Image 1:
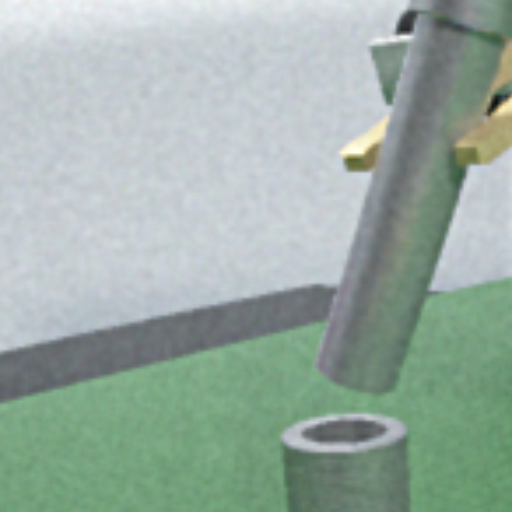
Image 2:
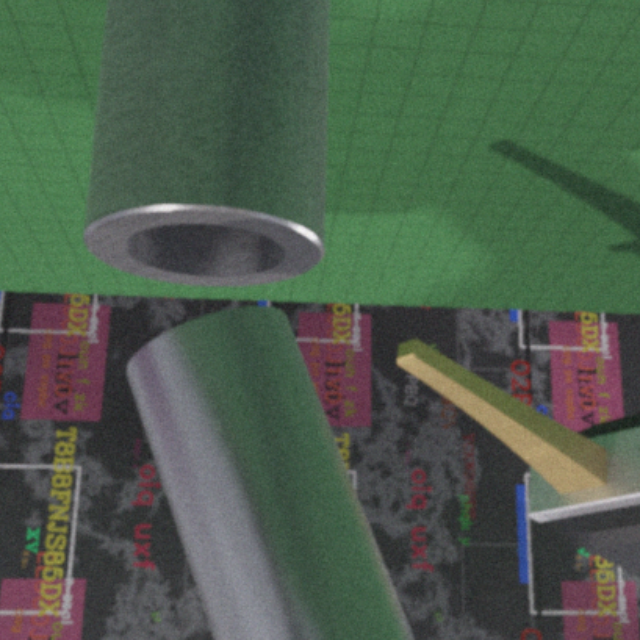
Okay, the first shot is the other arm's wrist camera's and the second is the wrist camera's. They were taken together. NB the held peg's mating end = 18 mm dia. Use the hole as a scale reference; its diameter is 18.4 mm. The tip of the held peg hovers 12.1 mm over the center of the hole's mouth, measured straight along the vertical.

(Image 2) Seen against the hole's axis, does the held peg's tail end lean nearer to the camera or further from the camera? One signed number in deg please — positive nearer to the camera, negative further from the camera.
8

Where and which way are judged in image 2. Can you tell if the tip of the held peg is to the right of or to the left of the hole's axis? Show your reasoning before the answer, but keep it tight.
Leading end at (208, 346), hole at (205, 252)
Gap along the axis ≈ 12.1 mm
Pushed straight in, it lands at (214, 242)
Its miss has a component of 8.0 px to the right
Scale that way ≈ 8.92 px/mm
Offset = 8.0 / 8.92 = 0.9 mm
Final answer: Right

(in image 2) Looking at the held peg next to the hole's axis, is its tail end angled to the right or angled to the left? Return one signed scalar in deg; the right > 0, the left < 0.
21

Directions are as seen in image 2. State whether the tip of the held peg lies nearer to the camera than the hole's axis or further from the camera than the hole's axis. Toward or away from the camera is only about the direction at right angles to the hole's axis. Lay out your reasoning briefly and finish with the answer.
Image 2: leading end at (208, 346), hole at (205, 252)
Image 1: leading end at (355, 373), hole at (344, 431)
Let g be the gap along the axis, d the offset away from image 2's camera, and s the offset to the right in image 2
s ≈ 0.9 mm
In image 2 it looks 10.2 mm out along the axis: 0.95 g + 0.33 d = 10.2
In image 1 it looks 3.3 mm across the axis (right is positive): -0.73 d + 0.68 s = 3.3
Solving: g = 12.0 mm, d = -3.7 mm
Final answer: Nearer
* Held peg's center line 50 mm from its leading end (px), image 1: (426, 149)
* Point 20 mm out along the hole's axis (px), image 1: (338, 339)
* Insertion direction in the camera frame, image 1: [0.09, 0.97, 0.24]
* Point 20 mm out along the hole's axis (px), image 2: (195, 425)
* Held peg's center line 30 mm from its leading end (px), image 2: (306, 615)
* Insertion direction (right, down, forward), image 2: [0.00, -0.95, 0.32]
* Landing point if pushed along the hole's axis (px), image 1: (359, 427)
